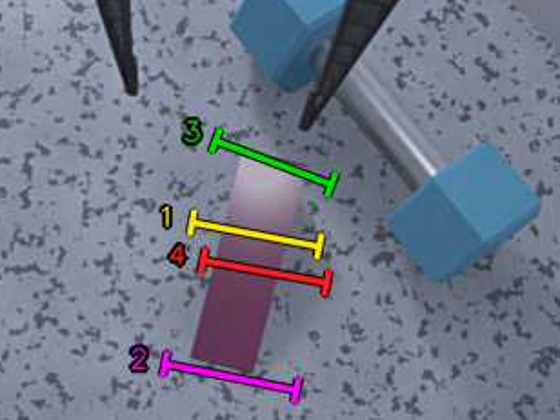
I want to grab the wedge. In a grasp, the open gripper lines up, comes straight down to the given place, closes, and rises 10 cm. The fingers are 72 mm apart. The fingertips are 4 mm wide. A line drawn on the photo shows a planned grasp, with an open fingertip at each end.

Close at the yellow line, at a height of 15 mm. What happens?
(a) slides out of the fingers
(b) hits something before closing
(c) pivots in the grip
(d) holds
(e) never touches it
d
